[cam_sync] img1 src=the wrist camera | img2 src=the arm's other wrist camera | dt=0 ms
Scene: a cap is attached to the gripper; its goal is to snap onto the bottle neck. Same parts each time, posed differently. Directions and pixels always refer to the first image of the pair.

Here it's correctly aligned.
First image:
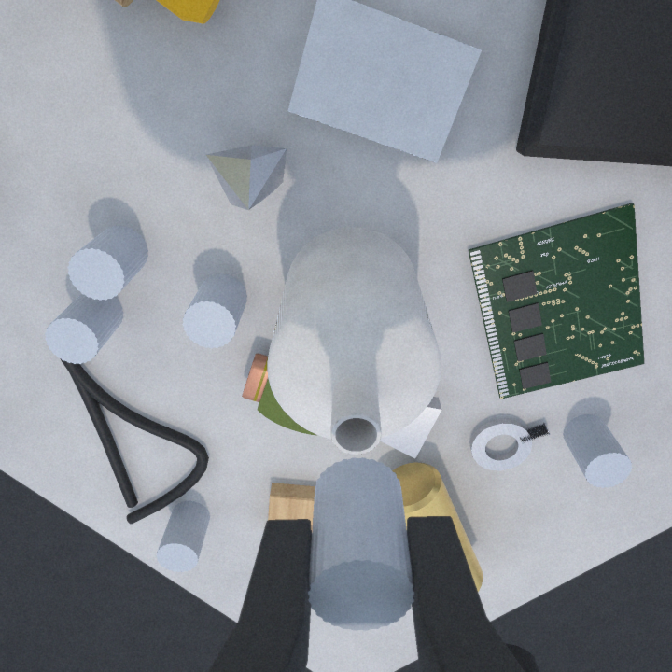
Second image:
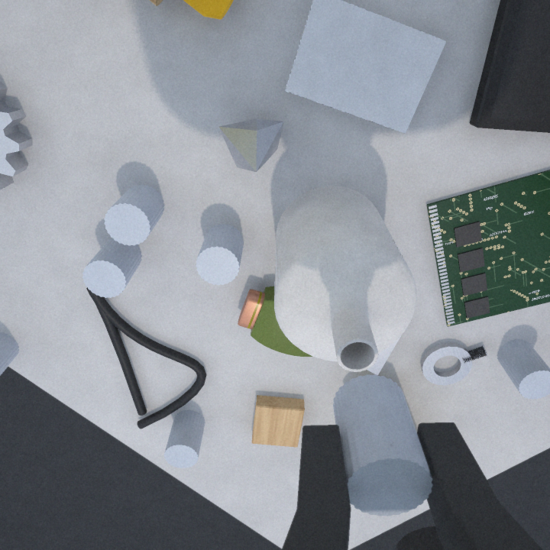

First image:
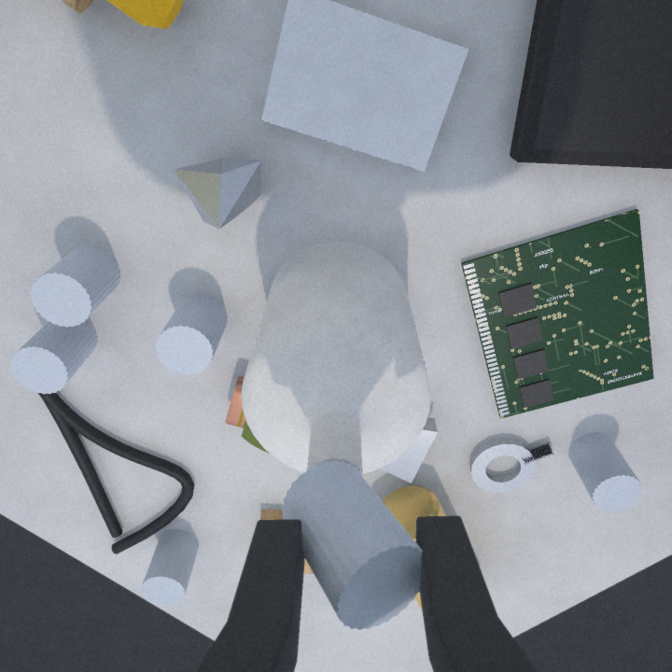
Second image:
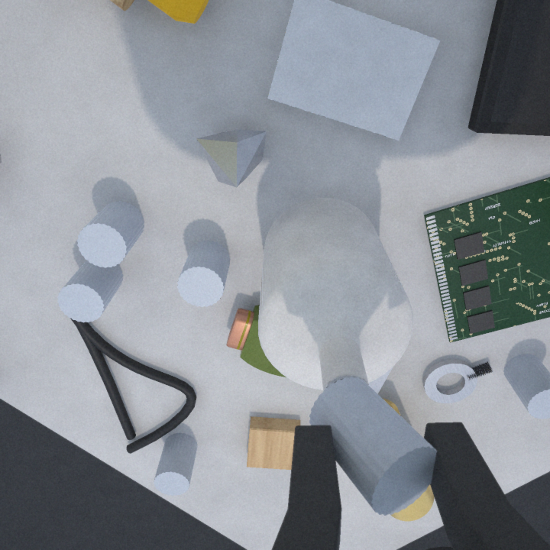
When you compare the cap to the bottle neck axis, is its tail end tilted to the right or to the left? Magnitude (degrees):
27° right

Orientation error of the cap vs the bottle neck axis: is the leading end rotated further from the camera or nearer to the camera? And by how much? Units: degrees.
3° further
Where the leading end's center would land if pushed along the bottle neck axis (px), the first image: [323, 479]
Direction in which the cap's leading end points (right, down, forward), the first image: [-0.45, -0.39, 0.80]
